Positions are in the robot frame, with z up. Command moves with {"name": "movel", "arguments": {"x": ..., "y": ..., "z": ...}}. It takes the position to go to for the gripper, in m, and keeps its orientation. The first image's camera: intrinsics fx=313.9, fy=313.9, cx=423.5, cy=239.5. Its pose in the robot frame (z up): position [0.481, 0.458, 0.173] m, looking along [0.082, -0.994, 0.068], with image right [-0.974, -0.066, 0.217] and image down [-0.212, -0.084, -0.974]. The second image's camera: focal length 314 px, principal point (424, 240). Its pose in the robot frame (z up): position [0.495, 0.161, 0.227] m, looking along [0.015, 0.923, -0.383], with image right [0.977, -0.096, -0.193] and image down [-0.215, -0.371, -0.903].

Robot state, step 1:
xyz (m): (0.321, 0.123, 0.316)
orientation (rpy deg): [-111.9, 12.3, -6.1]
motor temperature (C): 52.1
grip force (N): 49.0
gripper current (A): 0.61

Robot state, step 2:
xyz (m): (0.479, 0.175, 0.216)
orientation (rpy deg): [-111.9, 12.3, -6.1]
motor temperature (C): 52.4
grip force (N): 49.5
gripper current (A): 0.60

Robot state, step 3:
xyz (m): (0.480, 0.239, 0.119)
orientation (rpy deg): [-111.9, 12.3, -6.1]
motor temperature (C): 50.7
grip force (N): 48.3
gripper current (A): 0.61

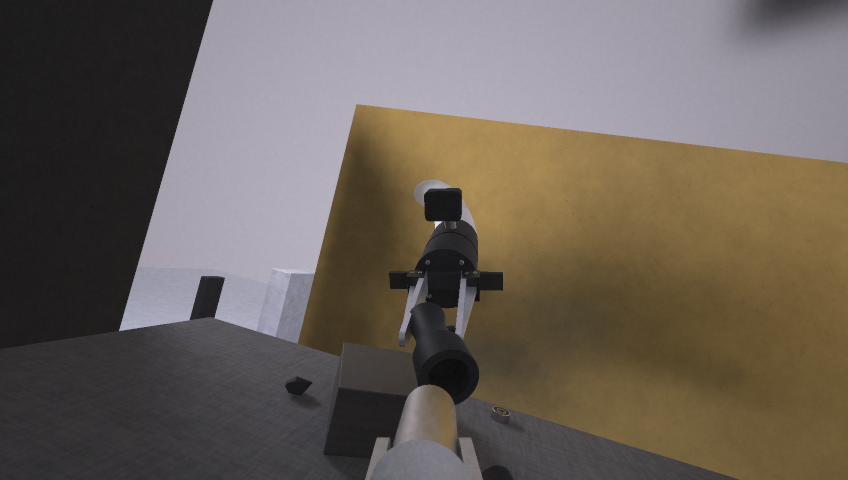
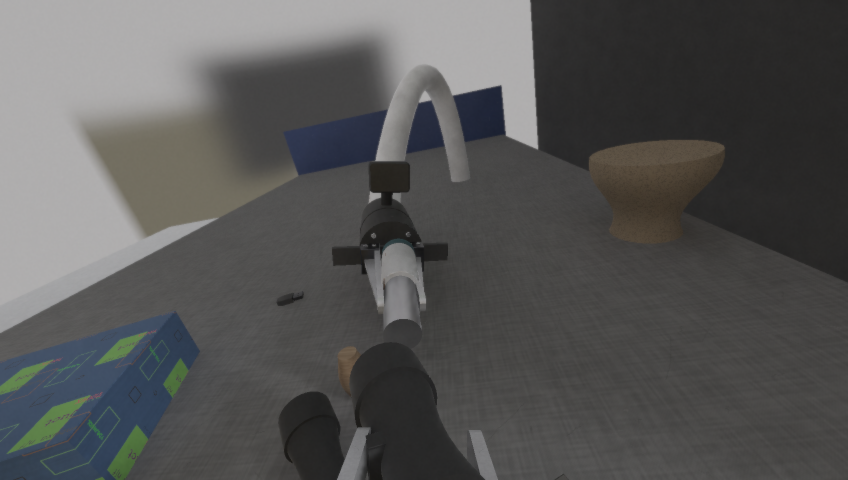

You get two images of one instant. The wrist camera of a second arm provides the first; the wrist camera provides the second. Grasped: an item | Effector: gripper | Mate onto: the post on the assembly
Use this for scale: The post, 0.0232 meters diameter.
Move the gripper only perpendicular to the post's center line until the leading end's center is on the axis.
{"name": "movel", "arguments": {"x": 0.488, "y": 0.239, "z": 0.114}}
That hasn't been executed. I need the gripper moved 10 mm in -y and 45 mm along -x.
{"name": "movel", "arguments": {"x": 0.435, "y": 0.229, "z": 0.119}}
